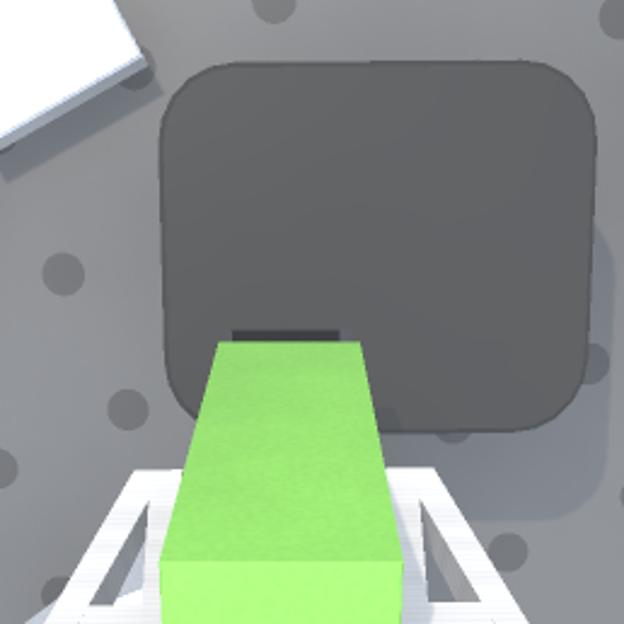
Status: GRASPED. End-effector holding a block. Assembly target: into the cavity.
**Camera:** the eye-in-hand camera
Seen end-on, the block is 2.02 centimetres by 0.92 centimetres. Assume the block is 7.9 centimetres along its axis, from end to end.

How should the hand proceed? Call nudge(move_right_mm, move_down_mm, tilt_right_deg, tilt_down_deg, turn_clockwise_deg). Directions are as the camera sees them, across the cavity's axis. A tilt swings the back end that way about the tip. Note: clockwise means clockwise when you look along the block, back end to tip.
nudge(-0.3, -0.1, 1, -9, 0)
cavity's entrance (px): (286, 361)
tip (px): (289, 373)
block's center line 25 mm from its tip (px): (287, 424)
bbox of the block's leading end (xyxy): [218, 342, 359, 404]

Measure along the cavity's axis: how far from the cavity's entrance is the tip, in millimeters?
Unclear from nearly end-on: roughly 15 to 35 mm. A side view would help.
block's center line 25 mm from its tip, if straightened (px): (290, 392)
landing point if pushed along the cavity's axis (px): (288, 362)
